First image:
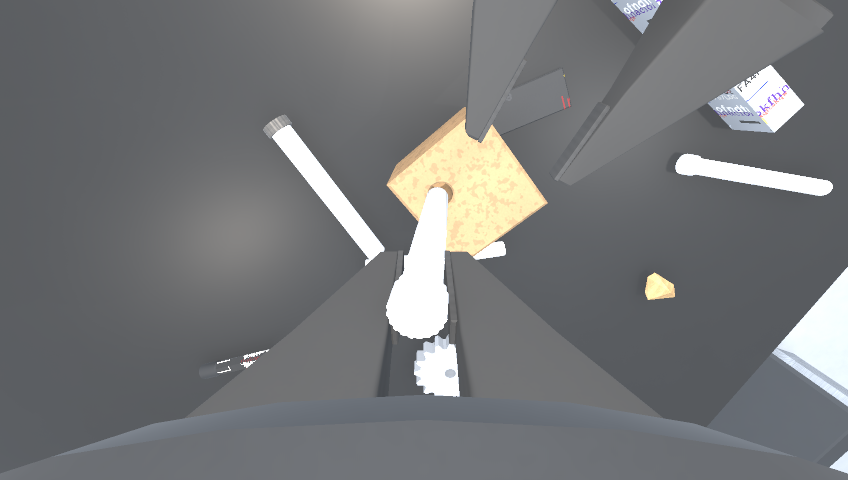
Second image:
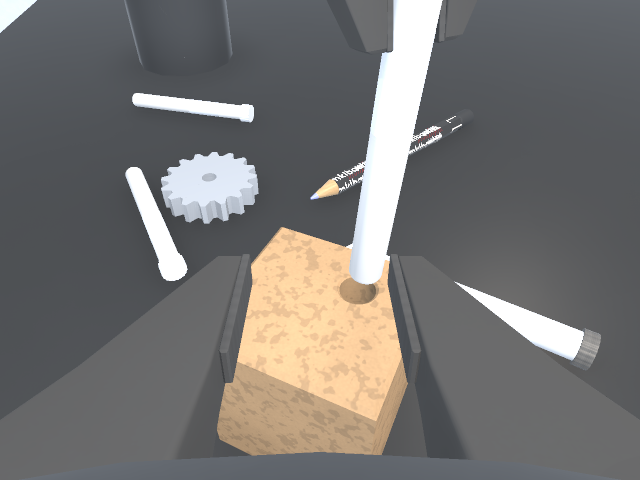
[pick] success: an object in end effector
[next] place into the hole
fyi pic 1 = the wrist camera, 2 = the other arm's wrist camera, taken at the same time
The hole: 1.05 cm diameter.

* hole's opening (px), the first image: [440, 194]
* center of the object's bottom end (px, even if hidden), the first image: [437, 197]
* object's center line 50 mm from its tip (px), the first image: [429, 240]
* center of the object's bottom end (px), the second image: [364, 273]
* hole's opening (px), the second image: [357, 288]
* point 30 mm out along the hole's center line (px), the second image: [364, 205]
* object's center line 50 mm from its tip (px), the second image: [396, 102]
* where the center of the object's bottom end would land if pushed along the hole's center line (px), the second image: [363, 286]
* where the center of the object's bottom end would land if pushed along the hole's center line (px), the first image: [436, 194]

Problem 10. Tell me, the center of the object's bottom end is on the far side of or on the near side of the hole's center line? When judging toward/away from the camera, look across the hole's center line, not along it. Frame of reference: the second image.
far side

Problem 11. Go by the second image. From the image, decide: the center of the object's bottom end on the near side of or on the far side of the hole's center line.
far side

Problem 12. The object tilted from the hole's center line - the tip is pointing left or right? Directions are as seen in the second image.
left

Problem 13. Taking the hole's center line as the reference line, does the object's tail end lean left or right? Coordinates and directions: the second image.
right

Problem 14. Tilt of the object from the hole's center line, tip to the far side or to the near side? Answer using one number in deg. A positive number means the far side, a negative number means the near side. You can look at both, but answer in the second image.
-2
